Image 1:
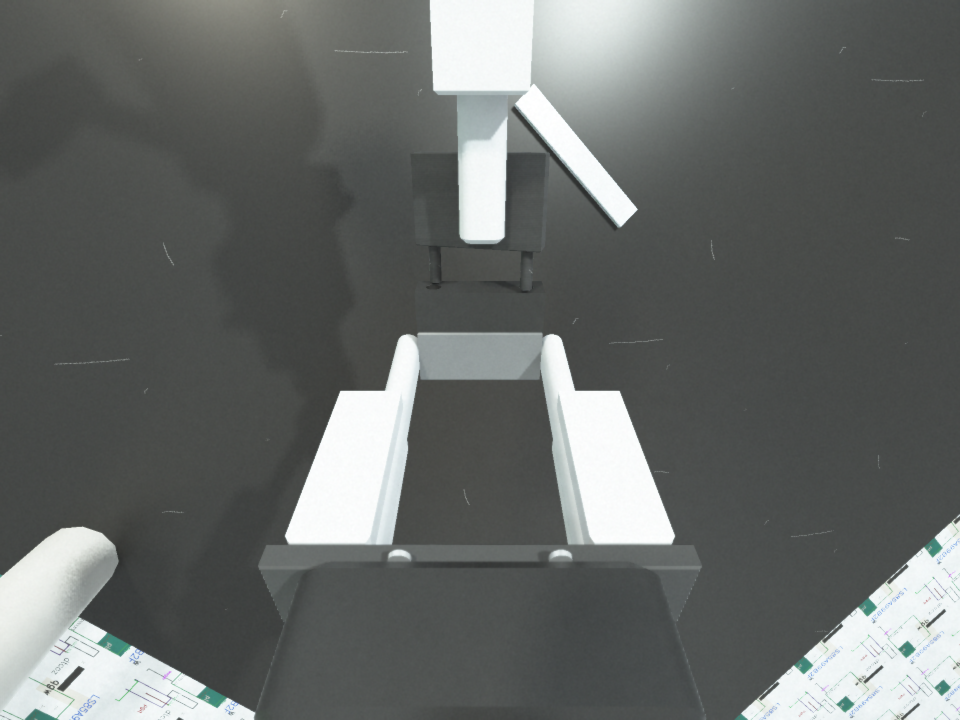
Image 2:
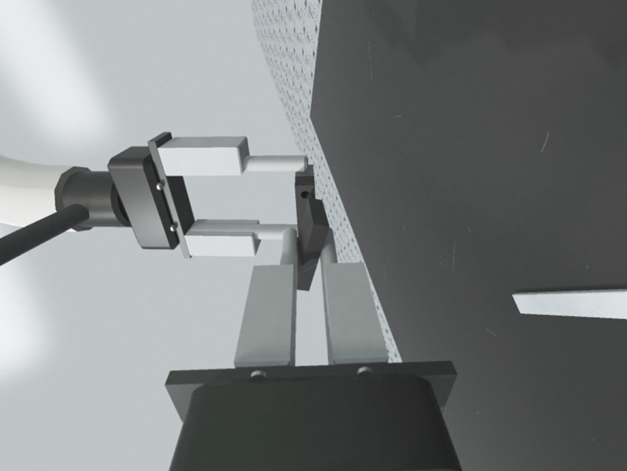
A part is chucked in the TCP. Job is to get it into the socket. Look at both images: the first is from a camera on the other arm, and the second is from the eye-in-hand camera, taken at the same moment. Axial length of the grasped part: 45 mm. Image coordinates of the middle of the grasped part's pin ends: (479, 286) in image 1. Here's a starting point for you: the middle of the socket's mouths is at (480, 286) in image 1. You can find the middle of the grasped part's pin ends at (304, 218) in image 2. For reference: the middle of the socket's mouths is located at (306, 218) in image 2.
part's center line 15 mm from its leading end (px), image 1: (479, 245)
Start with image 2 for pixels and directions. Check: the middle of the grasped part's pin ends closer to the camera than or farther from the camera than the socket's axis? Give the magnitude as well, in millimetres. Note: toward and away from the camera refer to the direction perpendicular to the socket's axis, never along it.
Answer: 0 mm
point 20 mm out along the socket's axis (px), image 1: (480, 232)
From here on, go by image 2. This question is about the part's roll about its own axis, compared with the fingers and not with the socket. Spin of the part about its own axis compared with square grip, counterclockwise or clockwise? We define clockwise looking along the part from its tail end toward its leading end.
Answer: clockwise
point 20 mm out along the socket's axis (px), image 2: (306, 234)
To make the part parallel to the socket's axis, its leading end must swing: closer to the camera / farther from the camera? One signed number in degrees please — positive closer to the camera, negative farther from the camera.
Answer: 0
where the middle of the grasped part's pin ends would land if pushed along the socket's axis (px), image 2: (304, 218)
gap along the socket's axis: 1 mm
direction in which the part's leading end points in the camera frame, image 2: [-0.10, -0.54, 0.84]
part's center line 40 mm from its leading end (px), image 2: (310, 254)
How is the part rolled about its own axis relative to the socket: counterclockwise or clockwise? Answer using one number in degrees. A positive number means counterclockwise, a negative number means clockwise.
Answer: -16
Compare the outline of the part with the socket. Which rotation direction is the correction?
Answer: Counterclockwise
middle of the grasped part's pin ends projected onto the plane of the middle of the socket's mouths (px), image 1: (479, 288)
